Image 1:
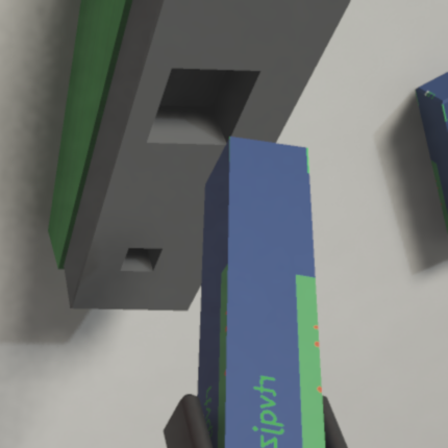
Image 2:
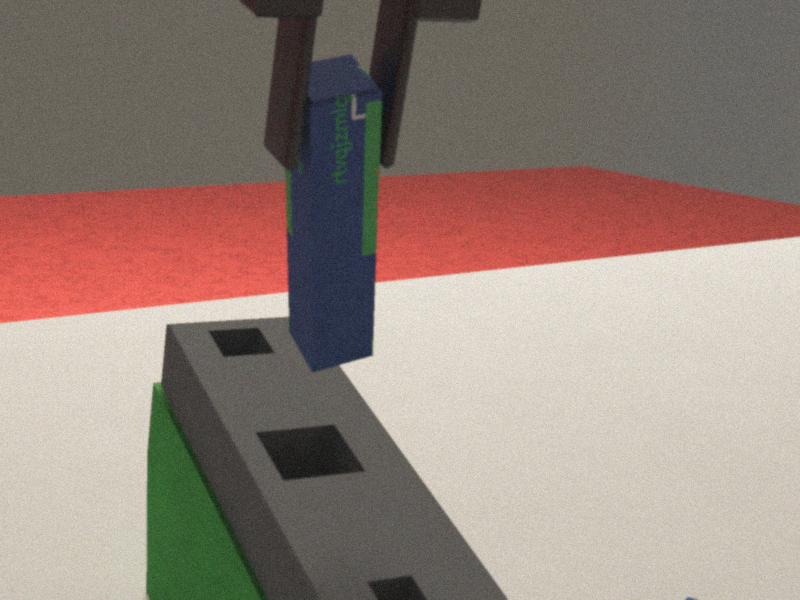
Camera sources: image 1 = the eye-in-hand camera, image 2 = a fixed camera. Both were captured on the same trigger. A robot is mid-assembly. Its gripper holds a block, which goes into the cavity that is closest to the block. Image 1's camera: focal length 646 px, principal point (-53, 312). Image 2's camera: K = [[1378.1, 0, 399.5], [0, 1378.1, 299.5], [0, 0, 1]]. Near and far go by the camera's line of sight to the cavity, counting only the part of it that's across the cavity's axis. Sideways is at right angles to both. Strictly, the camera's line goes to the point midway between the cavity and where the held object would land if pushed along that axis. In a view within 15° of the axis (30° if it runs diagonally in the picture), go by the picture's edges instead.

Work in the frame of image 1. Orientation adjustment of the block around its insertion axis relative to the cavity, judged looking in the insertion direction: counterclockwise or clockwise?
clockwise

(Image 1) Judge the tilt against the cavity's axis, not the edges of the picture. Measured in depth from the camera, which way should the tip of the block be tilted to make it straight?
Away from the camera

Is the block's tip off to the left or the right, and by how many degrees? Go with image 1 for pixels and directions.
The right, 15.9°

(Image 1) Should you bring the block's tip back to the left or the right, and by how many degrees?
The left, 15.9°

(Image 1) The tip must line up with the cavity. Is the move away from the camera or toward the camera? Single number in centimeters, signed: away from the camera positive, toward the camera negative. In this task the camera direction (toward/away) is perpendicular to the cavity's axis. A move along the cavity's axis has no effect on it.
0.15

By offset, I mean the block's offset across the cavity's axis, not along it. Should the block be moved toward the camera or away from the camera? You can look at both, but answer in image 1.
away from the camera

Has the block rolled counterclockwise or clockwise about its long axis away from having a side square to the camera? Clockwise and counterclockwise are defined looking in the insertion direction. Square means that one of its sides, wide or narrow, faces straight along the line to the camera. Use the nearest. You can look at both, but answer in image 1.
Clockwise
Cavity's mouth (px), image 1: (200, 108)
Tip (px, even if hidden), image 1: (253, 164)
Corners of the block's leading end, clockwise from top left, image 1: (232, 136), (302, 146), (273, 189), (209, 180)
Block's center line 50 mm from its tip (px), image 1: (255, 384)
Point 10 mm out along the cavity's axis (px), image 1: (211, 134)
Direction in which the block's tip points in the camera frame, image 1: [0.21, -0.87, 0.45]
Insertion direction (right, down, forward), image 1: [0.00, -0.79, 0.62]
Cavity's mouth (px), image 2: (309, 451)
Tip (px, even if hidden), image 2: (330, 346)
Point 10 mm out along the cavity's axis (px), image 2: (315, 415)
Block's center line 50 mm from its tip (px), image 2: (331, 168)
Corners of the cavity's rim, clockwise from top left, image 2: (255, 432), (334, 424), (365, 471), (283, 480)
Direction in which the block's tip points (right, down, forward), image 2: [-0.04, 0.75, 0.66]
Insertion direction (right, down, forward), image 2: [-0.15, 0.89, 0.44]
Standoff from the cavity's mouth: 2.58 cm
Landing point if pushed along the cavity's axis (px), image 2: (316, 440)
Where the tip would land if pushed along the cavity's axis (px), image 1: (221, 92)

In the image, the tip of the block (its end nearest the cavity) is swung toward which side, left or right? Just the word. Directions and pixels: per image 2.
right
